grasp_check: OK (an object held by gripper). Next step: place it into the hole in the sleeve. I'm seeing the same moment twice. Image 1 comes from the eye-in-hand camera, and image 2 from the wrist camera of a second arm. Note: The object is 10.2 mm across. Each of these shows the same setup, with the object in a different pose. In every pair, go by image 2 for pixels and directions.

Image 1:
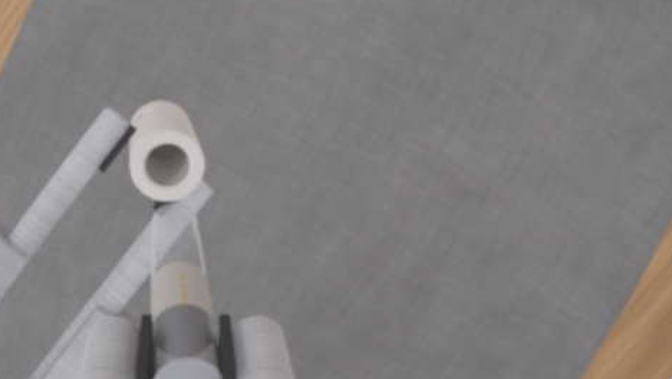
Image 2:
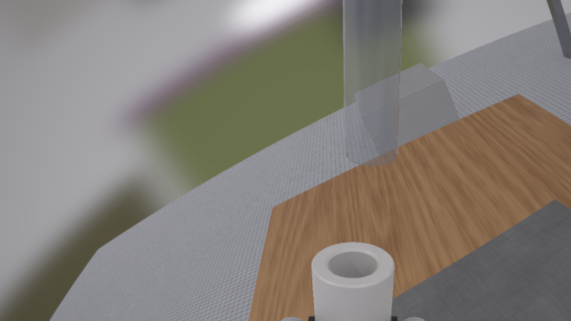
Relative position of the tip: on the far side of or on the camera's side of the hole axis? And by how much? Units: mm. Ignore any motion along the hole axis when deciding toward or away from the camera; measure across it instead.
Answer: camera's side, 4 mm

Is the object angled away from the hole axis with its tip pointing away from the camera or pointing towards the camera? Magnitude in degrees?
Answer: away, 2.9°

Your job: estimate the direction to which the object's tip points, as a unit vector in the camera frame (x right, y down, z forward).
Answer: [0.01, 0.85, 0.53]

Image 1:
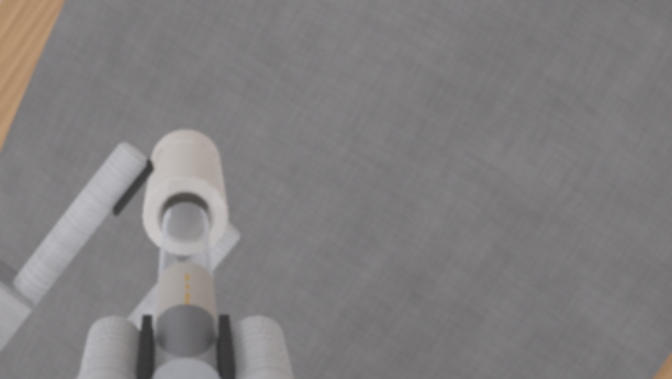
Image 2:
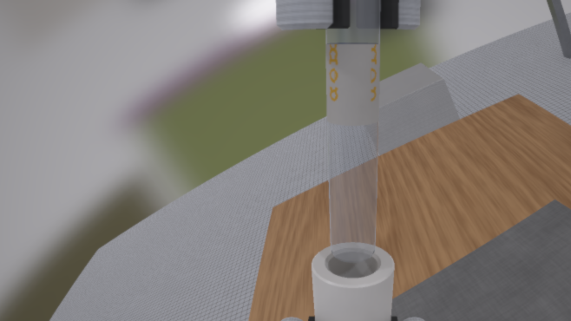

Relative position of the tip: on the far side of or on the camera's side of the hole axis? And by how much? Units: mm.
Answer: 0 mm

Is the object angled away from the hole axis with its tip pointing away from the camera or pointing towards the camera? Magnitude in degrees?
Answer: 0.0°

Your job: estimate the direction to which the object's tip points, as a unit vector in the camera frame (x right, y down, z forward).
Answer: [0.00, 0.88, 0.48]

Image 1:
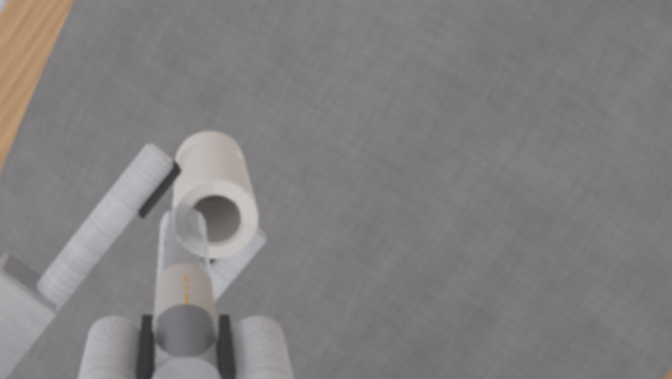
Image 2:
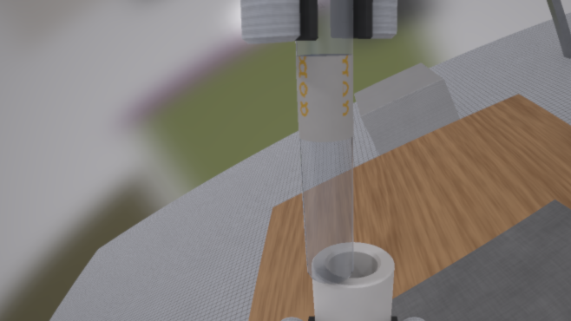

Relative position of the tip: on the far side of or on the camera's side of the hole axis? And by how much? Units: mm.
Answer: camera's side, 5 mm

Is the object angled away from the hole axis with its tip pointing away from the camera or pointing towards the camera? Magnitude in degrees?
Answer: towards, 1.2°

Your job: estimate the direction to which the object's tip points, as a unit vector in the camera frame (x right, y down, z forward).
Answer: [0.00, 0.89, 0.46]

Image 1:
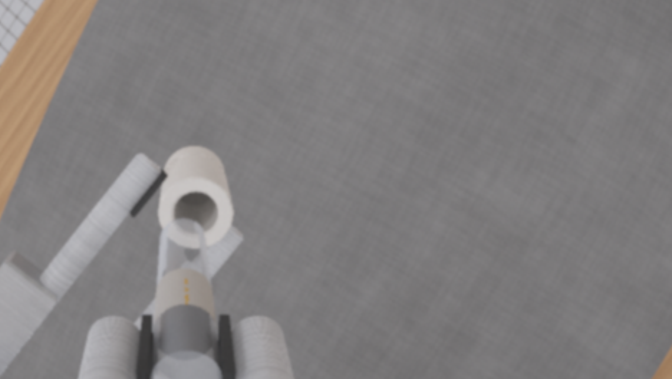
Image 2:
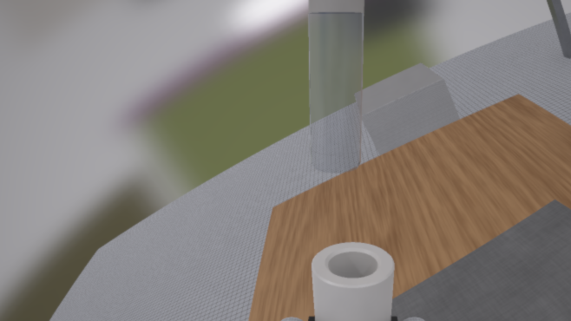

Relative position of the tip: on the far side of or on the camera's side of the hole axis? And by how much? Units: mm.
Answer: camera's side, 1 mm

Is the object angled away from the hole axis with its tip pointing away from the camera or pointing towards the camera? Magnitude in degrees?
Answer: towards, 0.1°

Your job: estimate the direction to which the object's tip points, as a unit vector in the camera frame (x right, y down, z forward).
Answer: [-0.01, 0.88, 0.48]

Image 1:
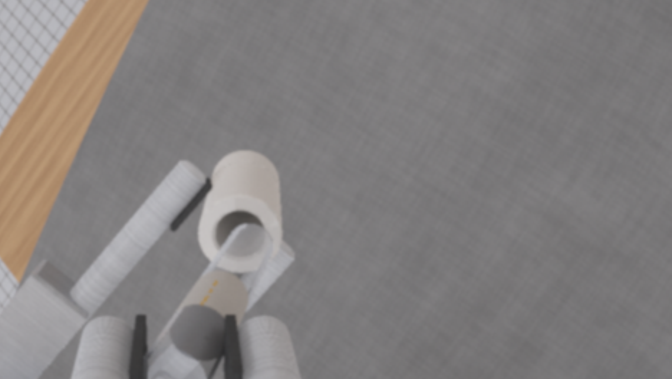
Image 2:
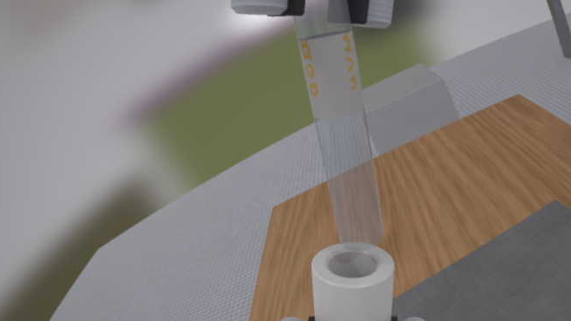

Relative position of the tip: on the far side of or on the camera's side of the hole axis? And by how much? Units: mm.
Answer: far side, 2 mm

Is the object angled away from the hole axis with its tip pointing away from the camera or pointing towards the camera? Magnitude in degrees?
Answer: away, 3.7°

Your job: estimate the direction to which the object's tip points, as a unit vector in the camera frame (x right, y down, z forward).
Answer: [0.16, 0.83, 0.53]

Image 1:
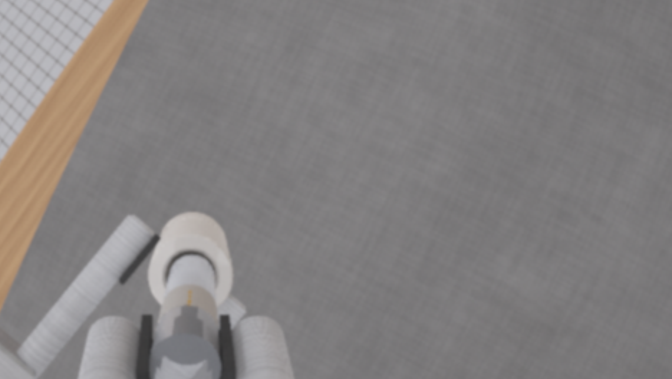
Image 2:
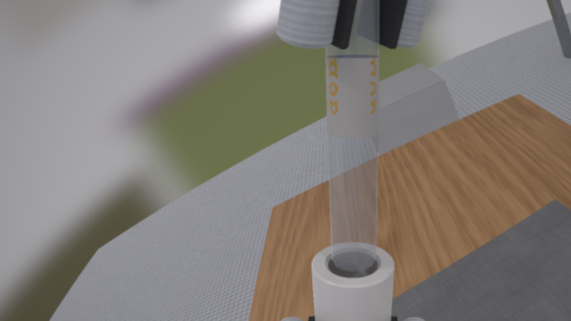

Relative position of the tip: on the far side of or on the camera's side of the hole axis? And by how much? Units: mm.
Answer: 0 mm

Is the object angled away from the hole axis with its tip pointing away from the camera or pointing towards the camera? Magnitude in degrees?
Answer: 0.0°

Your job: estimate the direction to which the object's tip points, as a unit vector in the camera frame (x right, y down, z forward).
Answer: [0.01, 0.88, 0.48]
